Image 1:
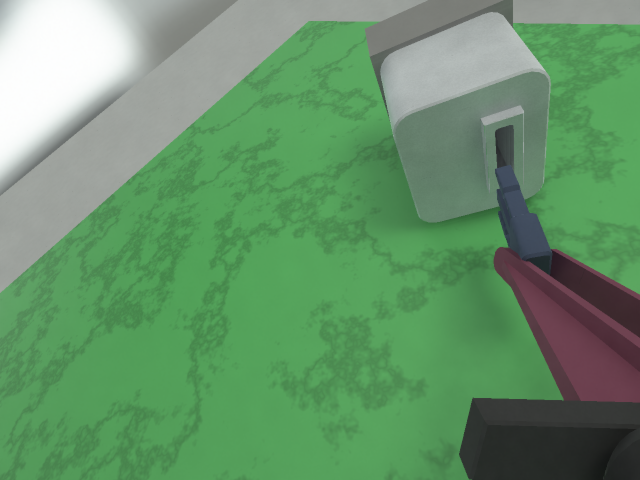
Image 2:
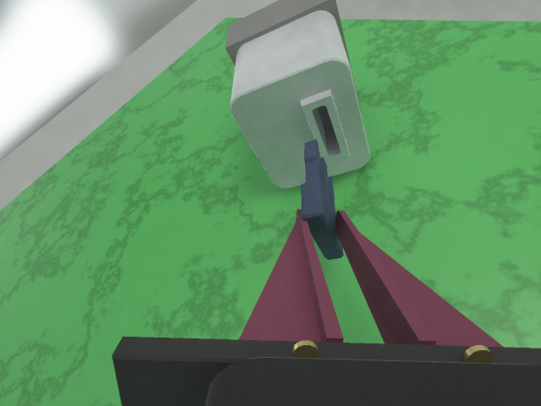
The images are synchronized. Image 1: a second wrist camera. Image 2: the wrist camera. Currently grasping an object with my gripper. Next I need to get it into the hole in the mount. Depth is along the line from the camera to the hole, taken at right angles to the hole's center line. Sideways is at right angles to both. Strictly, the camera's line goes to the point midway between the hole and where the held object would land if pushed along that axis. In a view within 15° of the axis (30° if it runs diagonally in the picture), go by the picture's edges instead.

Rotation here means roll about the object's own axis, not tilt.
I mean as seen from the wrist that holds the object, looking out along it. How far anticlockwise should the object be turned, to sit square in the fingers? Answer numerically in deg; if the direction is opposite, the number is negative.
-25

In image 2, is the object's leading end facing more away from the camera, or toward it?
away

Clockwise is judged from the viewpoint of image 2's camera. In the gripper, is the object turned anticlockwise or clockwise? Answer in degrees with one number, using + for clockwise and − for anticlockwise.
-25
